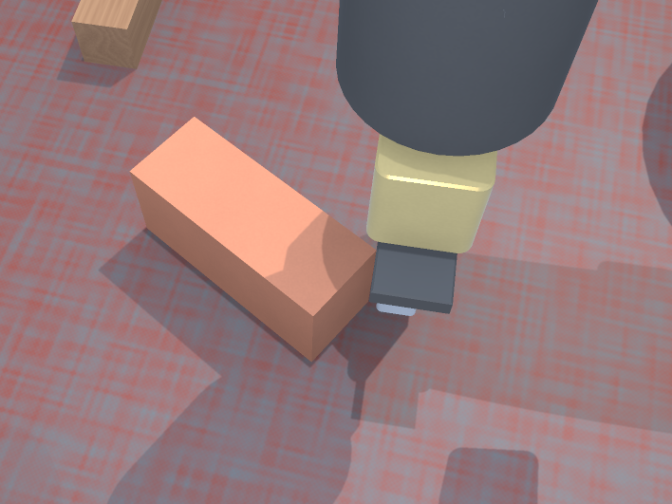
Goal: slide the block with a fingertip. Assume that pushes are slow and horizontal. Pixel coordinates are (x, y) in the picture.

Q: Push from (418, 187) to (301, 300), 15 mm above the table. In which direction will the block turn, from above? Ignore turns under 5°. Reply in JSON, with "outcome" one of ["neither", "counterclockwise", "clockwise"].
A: {"outcome": "clockwise"}
